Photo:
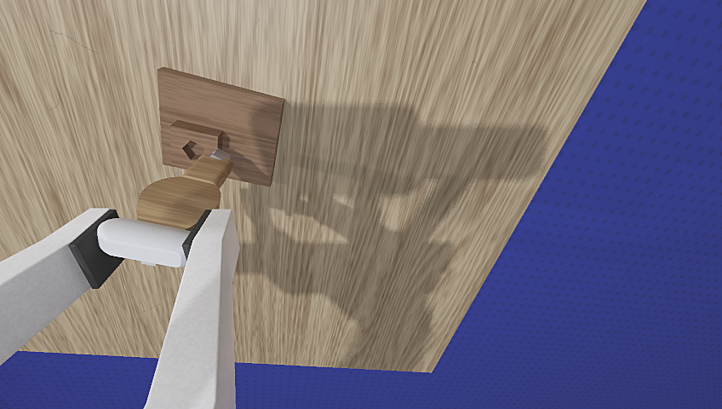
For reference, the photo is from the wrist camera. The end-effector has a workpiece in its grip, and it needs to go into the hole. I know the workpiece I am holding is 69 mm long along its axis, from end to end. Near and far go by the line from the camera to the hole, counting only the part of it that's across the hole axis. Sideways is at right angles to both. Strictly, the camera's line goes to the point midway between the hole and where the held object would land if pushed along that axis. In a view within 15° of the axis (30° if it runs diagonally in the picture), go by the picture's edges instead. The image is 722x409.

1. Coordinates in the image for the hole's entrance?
(194,151)
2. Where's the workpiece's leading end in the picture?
(221,157)
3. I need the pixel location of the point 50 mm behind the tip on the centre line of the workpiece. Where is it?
(173,216)
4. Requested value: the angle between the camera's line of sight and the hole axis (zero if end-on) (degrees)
34 degrees
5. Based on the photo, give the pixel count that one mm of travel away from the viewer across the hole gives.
1.8
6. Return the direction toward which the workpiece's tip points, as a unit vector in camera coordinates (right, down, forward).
[-0.05, -0.52, 0.85]
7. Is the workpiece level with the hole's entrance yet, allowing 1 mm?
Yes
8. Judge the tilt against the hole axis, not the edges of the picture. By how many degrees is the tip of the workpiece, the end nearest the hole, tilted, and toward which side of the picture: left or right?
2° to the right
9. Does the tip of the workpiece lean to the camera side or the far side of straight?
It leans to the far side, by 2°.
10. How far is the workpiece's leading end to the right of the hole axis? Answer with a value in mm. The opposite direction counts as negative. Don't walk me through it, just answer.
10.7
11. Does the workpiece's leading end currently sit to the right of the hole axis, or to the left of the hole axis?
Right
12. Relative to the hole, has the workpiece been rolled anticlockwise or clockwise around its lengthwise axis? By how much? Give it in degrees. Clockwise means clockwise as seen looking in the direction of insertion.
Clockwise, 2 degrees
